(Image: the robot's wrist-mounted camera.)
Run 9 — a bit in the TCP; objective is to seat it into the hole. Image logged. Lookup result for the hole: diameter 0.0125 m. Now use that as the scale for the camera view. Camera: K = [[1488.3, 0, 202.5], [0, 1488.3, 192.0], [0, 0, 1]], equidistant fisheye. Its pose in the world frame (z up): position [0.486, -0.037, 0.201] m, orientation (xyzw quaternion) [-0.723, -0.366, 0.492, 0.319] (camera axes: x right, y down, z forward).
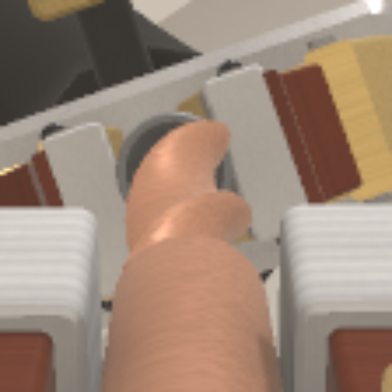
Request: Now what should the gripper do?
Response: Tilt the bit's tail end 14° toward the top of the picture, pivoting on its leading end. Move the bit 0.0015 m to the left and 0.0005 m toward the bottom of the picture. Then slide it straight in.
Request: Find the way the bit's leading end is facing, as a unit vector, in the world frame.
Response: [-0.97, 0.22, -0.09]
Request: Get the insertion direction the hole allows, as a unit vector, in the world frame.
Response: [-0.95, 0.09, -0.30]
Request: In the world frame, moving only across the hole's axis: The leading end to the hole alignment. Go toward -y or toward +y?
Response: -y
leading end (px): [188, 163]
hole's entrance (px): [174, 170]
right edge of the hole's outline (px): [224, 170]
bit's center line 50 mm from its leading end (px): [190, 313]
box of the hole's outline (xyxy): [125, 121, 224, 220]
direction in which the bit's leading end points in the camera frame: [-0.01, -0.25, 0.97]
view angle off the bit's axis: 13°
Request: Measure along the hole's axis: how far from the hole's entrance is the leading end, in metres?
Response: Hard to tell from nearly end-on: probably 0.0100 to 0.0300 m. A side view would help.
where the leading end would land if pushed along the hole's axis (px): [186, 166]
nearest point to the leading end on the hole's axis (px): [175, 168]
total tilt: 14°
